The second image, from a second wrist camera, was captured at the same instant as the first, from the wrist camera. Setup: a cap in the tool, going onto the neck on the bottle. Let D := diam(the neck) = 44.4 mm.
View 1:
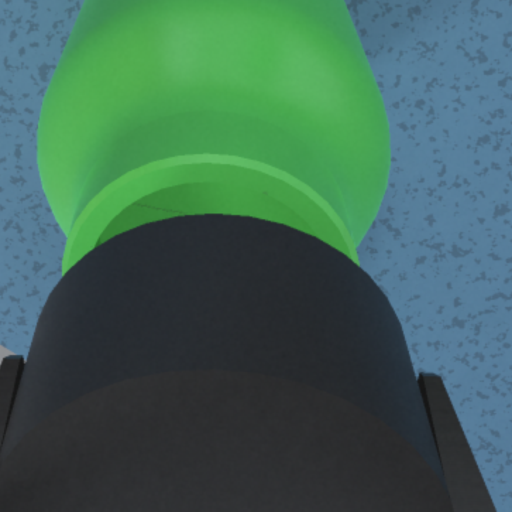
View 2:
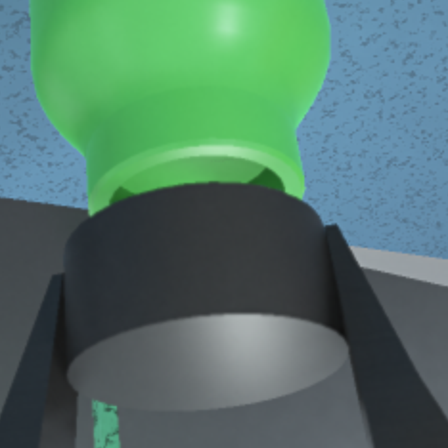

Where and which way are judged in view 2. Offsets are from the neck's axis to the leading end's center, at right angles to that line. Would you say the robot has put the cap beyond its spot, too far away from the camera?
No
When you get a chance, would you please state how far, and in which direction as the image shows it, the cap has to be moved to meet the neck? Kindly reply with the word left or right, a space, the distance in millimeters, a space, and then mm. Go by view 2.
right 1.7 mm
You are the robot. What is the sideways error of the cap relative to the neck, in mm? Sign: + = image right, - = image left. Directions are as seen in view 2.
-1.7 mm
